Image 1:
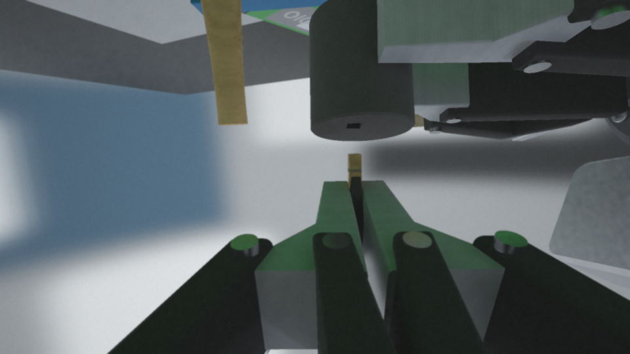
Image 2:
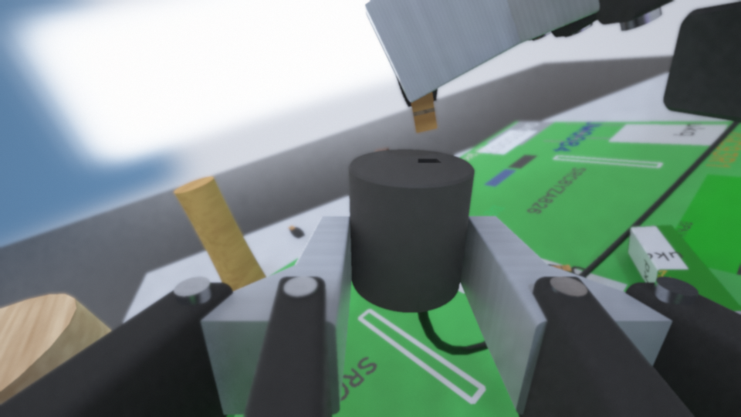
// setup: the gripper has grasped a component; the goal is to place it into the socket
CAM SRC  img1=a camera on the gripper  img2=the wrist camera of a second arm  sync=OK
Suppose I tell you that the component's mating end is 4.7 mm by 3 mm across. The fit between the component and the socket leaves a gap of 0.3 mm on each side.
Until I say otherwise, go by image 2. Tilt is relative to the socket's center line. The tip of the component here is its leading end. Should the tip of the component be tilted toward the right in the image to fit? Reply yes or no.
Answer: no

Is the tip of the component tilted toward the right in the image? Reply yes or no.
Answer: yes

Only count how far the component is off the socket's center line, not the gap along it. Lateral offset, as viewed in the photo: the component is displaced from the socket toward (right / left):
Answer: Left

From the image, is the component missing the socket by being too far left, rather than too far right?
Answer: Yes

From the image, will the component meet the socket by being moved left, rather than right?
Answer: No
